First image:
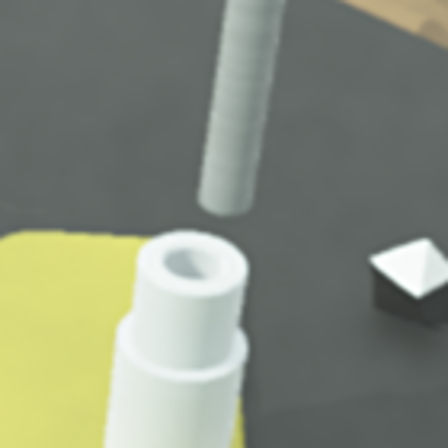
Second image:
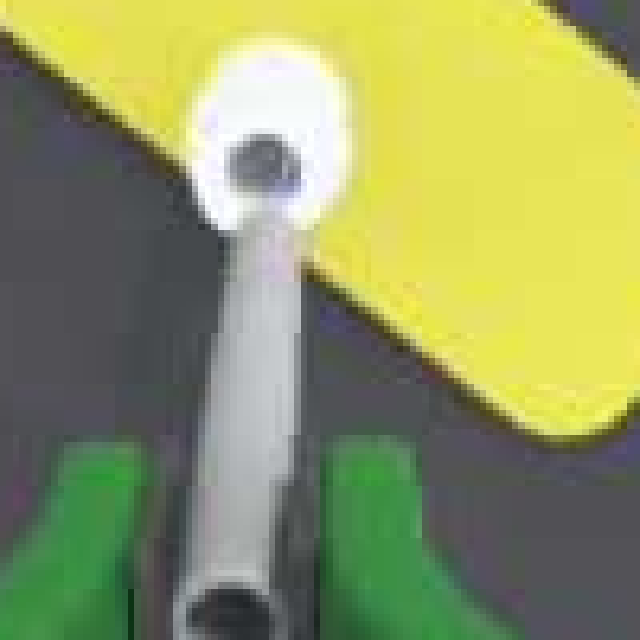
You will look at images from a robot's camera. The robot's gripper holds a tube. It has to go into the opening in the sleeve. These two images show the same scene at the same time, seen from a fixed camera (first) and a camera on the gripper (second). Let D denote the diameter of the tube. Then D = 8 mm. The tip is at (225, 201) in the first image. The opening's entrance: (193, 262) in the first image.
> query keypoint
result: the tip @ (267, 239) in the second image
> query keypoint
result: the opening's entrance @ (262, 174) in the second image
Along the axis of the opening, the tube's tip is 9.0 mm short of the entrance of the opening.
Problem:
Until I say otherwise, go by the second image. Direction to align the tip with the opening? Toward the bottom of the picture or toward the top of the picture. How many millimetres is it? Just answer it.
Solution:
up, 5.9 mm

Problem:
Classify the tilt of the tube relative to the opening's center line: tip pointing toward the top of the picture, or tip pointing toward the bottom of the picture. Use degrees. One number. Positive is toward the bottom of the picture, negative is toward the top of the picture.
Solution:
-1

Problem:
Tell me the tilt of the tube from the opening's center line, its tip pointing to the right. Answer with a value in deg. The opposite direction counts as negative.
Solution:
0
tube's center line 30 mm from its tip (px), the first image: (251, 27)
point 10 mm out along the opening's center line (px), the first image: (200, 209)
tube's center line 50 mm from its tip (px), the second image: (254, 372)
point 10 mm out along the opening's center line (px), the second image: (259, 191)
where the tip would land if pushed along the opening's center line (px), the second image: (269, 222)
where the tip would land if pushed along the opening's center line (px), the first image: (218, 248)
